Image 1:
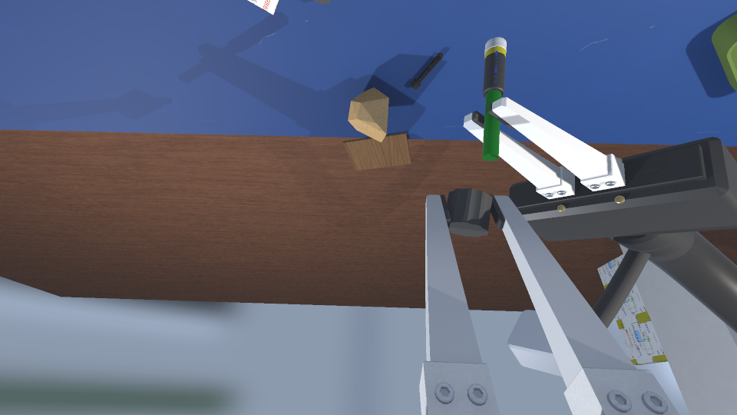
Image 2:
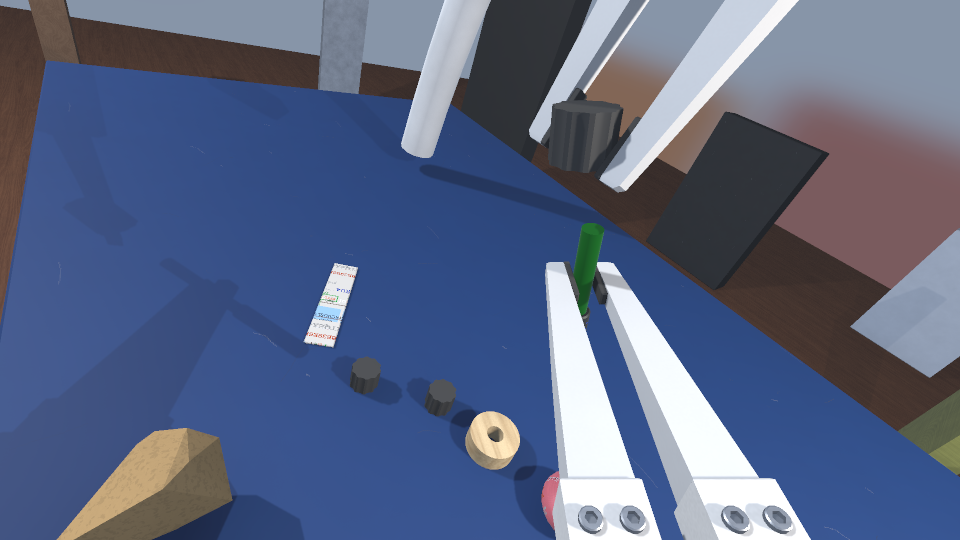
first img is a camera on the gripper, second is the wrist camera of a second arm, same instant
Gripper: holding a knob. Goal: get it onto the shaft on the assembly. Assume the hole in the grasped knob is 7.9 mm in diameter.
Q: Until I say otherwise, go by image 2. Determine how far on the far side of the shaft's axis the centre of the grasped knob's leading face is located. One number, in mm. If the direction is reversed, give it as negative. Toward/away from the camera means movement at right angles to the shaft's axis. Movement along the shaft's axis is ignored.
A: 3.2

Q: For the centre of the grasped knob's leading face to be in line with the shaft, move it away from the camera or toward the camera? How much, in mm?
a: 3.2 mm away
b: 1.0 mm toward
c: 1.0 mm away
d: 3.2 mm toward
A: d

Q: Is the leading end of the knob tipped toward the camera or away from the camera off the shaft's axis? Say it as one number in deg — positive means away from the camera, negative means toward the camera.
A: -6

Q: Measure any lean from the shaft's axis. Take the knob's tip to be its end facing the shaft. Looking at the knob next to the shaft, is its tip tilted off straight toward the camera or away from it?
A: Its tip is tilted off toward the camera.

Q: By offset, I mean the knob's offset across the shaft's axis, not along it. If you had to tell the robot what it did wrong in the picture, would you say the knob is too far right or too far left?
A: I'd say it's too far left.

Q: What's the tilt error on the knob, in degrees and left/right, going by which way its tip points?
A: 2° right

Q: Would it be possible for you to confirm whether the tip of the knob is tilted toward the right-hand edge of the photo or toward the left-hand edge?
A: It is tilted toward the right-hand edge.
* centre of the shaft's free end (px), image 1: (490, 157)
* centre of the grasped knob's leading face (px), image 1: (470, 197)
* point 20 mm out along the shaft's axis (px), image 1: (488, 195)
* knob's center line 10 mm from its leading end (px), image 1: (467, 216)
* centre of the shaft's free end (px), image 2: (592, 228)
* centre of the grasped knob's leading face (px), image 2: (580, 162)
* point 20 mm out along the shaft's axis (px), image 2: (604, 173)
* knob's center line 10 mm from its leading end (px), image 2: (584, 129)
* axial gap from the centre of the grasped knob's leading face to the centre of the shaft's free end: 21.5 mm
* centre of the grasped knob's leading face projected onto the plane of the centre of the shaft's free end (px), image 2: (570, 220)
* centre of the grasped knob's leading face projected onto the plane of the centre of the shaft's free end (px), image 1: (472, 157)

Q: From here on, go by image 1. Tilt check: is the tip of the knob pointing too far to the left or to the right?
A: right

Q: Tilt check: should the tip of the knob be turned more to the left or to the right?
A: left
